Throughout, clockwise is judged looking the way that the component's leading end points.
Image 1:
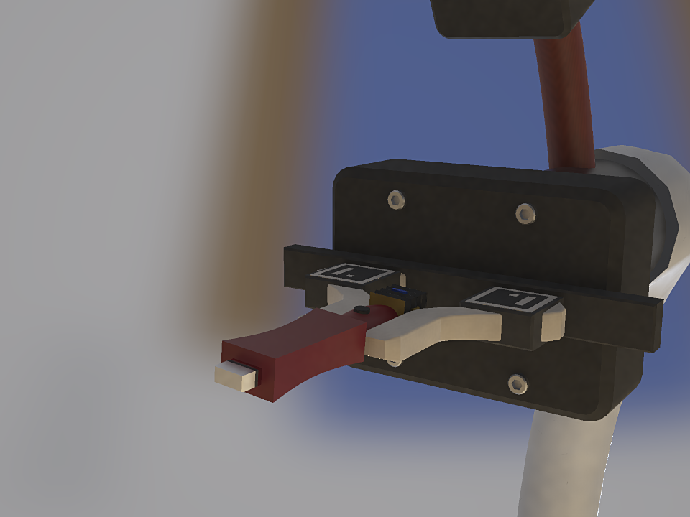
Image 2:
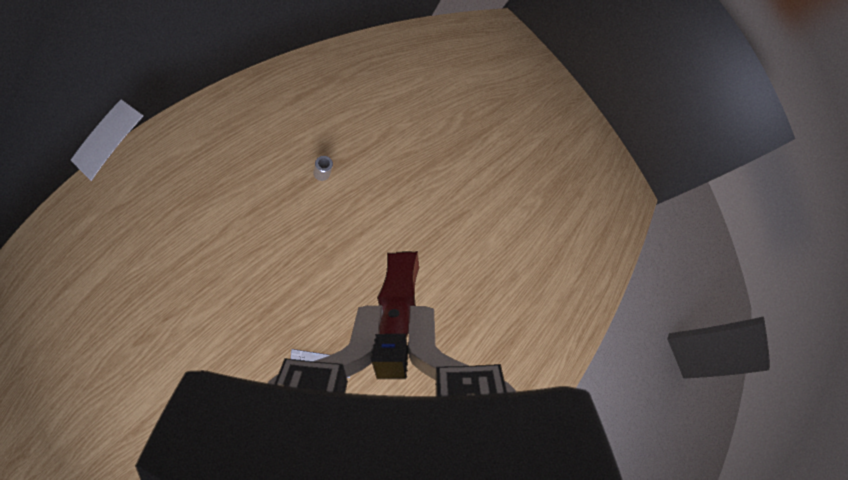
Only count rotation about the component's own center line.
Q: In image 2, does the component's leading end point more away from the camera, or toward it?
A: away

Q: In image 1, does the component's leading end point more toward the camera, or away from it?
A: toward

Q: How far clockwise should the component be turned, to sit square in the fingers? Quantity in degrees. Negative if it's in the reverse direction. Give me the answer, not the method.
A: 4
